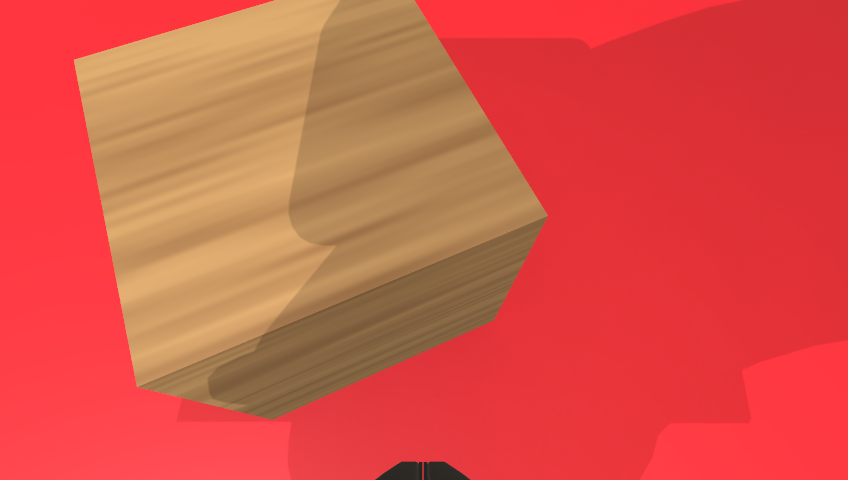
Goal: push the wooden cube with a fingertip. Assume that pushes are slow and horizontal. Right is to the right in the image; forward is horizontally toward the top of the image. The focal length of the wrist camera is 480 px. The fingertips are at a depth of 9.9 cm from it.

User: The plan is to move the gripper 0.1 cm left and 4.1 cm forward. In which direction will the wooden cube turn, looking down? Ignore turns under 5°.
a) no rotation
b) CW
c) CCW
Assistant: c

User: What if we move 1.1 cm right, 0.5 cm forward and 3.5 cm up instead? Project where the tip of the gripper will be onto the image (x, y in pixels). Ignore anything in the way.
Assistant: (499, 446)

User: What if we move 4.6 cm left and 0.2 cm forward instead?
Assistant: (201, 467)

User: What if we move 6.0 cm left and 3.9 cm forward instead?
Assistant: (171, 295)

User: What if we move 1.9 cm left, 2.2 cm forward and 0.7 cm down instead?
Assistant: (342, 373)

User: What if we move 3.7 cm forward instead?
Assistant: (423, 301)
